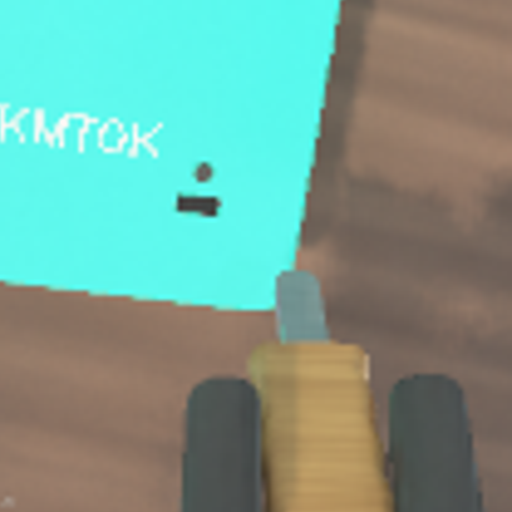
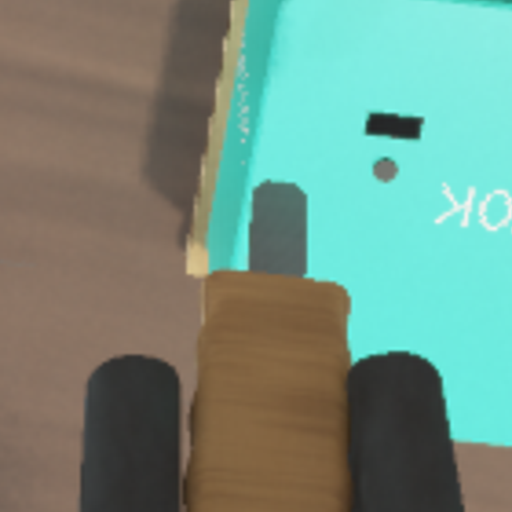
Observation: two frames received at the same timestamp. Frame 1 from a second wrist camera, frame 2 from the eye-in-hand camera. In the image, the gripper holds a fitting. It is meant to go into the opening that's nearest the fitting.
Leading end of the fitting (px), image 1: (294, 274)
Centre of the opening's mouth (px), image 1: (198, 205)
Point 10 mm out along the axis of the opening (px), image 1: (194, 266)
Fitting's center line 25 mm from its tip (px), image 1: (322, 463)
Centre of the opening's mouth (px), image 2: (393, 126)
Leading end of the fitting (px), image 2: (279, 186)
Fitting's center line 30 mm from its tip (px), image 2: (268, 488)
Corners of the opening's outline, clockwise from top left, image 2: (368, 111), (423, 117), (418, 140), (364, 134)
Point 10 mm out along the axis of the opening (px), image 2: (406, 205)
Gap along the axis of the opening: 0.0095 m
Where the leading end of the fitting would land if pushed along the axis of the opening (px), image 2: (273, 112)
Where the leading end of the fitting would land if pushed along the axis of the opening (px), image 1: (292, 216)

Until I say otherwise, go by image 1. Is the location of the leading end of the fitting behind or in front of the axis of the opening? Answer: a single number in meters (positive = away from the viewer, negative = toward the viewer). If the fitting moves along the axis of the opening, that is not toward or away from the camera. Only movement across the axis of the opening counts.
0.0012

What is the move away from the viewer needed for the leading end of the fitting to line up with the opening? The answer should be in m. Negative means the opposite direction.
-0.0012

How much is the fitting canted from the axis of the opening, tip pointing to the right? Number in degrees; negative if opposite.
-4.0

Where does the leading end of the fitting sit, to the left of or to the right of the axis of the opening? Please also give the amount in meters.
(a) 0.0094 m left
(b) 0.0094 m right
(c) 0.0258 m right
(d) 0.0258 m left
b

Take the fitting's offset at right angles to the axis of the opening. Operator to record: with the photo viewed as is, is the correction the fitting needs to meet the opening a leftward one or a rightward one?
Leftward

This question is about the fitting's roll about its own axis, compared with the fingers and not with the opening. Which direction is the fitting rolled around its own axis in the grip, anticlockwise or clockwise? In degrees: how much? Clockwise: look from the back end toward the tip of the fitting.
Clockwise, 5.9 deg

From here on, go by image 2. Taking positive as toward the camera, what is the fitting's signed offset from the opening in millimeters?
+2.5 mm

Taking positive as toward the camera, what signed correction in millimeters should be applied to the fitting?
-2.5 mm
